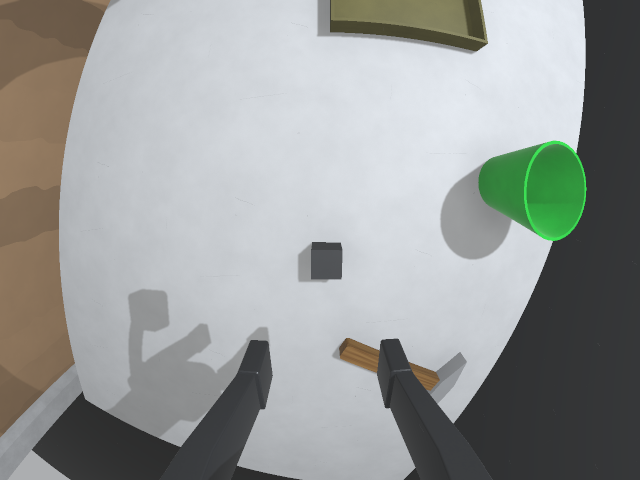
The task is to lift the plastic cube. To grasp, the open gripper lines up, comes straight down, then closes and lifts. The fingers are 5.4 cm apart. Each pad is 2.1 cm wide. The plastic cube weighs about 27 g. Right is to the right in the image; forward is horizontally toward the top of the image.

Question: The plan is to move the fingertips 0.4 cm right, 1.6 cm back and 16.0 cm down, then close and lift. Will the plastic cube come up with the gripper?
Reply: Yes

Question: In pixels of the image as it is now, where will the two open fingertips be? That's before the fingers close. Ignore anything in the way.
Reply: (301, 275) and (353, 275)

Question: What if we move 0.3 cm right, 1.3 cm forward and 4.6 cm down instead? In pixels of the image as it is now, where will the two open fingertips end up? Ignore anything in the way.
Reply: (285, 298) and (372, 297)

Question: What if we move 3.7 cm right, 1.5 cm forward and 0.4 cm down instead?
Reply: (345, 331) and (448, 324)
